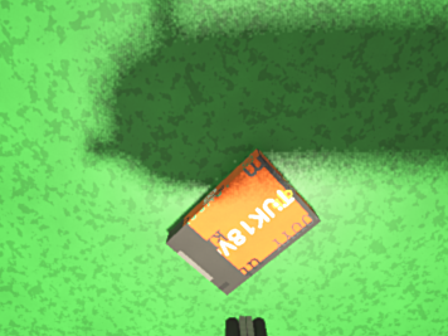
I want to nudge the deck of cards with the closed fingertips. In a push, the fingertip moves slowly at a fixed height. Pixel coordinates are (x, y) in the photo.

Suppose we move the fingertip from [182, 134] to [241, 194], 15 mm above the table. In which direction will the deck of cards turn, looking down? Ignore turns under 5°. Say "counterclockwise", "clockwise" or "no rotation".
clockwise
